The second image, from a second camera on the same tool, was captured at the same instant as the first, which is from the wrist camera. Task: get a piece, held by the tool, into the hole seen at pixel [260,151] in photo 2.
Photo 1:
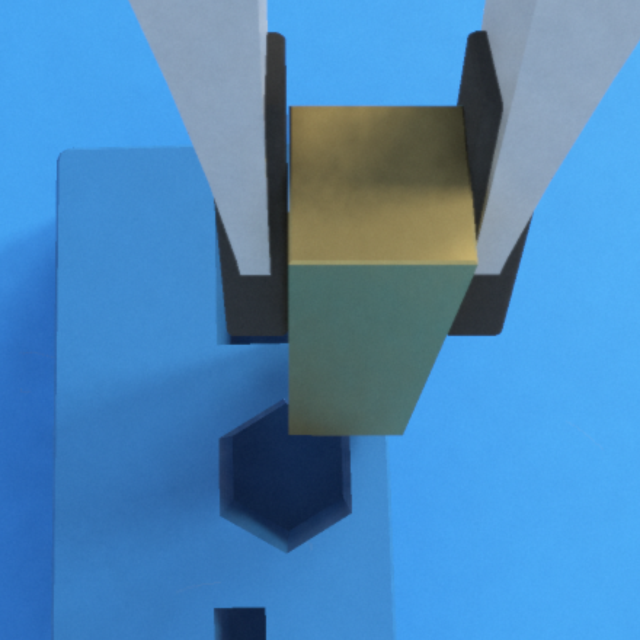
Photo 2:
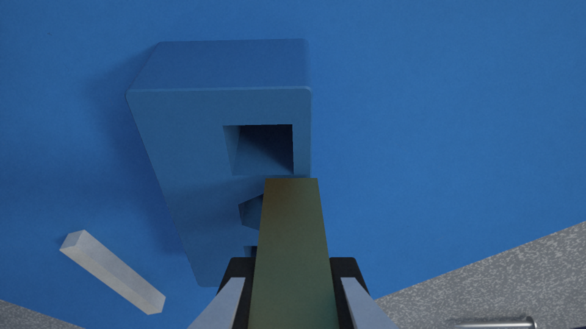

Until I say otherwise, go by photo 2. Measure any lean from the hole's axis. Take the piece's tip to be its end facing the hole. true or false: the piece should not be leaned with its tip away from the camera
true
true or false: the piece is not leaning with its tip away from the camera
false
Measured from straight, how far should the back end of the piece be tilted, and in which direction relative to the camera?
15°, away from the camera
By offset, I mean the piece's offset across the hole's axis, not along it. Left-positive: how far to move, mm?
12.9 mm
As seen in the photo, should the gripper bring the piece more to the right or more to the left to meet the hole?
It should bring it more to the left.
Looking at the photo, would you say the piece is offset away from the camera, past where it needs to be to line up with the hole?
Yes
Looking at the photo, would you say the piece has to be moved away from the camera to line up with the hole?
No
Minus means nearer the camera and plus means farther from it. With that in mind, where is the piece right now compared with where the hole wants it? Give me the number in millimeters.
+18.8 mm
